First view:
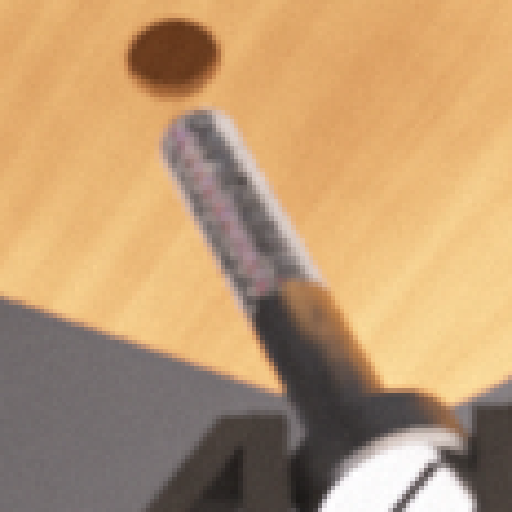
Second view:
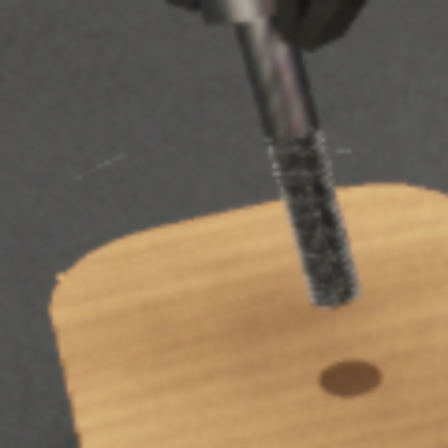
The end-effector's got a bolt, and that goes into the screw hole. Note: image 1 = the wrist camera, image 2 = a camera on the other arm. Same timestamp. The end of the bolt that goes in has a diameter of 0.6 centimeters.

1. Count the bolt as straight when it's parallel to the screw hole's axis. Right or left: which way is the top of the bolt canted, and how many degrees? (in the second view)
Left, 8 degrees
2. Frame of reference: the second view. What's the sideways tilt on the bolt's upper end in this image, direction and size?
Left, 8°
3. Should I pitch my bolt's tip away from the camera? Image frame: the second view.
Yes.
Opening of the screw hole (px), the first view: (173,59)
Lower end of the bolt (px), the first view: (196,139)
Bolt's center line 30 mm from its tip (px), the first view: (346,412)
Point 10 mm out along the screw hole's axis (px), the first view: (188,136)
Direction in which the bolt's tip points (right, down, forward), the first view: [-0.36, -0.69, 0.63]
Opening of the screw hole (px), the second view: (350,378)
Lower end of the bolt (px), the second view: (336,297)
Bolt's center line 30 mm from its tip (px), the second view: (269,44)
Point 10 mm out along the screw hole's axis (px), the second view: (343,306)
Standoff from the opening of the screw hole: 11 mm
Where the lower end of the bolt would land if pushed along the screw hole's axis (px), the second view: (344,379)
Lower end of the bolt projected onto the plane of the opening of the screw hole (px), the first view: (178,52)
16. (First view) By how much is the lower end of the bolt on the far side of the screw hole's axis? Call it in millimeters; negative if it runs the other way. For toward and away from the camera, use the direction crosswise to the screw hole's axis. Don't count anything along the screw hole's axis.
-1
